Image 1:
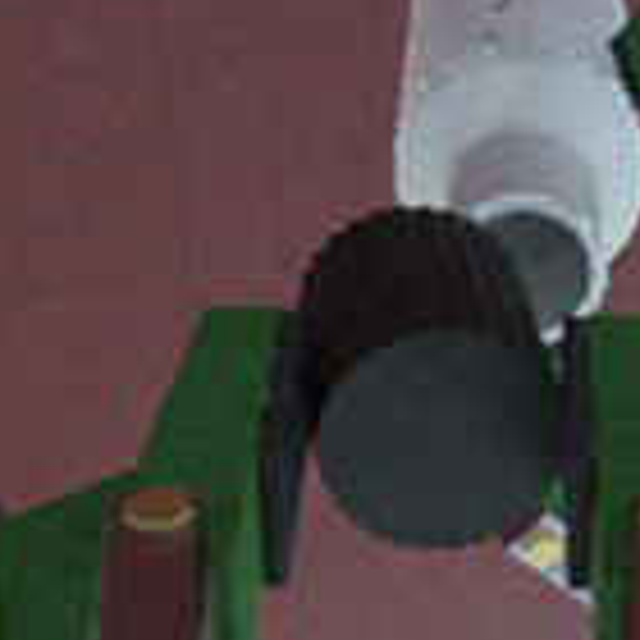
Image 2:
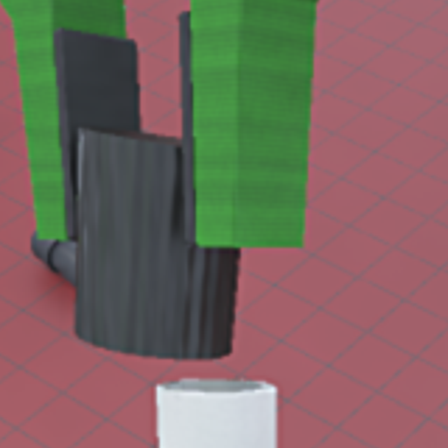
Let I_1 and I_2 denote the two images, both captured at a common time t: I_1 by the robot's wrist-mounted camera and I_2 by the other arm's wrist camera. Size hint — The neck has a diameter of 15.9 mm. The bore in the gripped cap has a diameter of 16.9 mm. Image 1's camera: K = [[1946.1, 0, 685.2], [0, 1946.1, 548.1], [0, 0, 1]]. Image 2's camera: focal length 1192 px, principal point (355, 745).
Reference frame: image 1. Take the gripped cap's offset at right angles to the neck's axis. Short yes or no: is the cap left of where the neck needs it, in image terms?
Yes
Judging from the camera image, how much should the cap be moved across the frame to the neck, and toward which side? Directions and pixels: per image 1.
10.5 mm toward the right
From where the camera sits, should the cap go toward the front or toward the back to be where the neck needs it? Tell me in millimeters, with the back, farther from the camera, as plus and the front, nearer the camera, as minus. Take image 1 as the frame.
-2.0 mm
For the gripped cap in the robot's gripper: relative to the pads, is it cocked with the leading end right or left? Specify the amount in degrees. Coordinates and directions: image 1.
8° left
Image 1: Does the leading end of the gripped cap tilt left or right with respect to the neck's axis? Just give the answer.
Left
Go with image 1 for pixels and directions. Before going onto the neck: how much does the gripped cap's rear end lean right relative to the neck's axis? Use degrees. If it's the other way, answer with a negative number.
+8
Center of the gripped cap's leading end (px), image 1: (411, 310)
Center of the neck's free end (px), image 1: (524, 273)
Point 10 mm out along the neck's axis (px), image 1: (525, 321)
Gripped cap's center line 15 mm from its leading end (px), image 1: (430, 386)
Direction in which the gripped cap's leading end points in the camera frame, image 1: [-0.22, -0.54, 0.81]
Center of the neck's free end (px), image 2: (216, 386)
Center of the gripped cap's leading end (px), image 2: (154, 342)
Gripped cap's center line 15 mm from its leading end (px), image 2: (160, 225)
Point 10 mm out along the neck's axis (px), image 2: (214, 307)
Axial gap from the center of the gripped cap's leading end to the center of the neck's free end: 5.0 mm
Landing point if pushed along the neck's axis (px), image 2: (155, 379)
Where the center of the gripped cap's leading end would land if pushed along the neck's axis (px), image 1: (413, 286)
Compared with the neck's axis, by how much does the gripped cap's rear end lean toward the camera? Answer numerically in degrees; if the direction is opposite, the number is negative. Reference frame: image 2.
+6
